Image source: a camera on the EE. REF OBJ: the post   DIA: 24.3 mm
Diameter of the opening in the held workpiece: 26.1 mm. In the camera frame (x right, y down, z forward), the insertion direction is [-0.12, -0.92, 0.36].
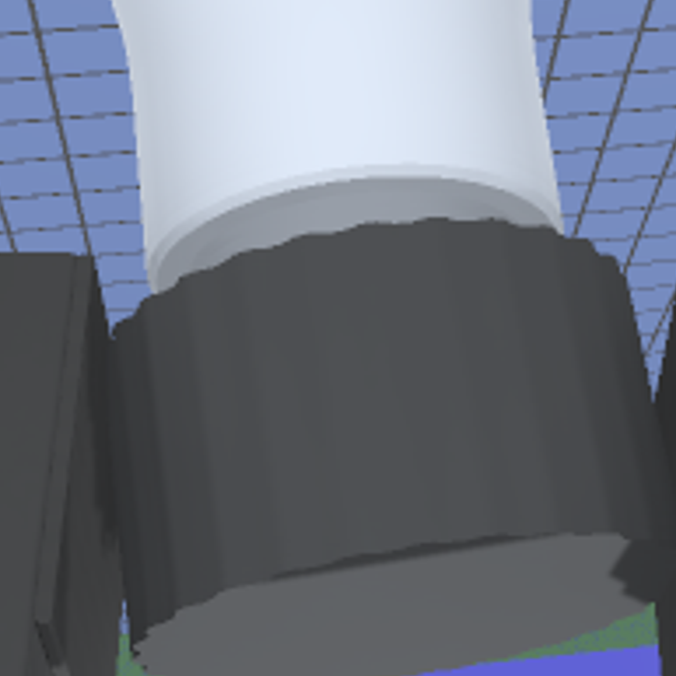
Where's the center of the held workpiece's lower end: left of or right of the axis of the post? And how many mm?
0.0 mm
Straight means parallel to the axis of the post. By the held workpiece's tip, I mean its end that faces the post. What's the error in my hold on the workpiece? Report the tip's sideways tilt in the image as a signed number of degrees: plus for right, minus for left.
-2.2°
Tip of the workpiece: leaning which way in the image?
Left
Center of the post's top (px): [357, 268]
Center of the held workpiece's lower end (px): [366, 336]
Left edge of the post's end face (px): [158, 293]
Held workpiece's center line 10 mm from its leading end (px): [393, 503]
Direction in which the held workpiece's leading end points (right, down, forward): [-0.15, -0.92, 0.36]
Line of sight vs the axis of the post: 66.2 degrees
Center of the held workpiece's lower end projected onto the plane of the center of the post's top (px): [357, 266]
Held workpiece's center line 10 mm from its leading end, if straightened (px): [386, 503]
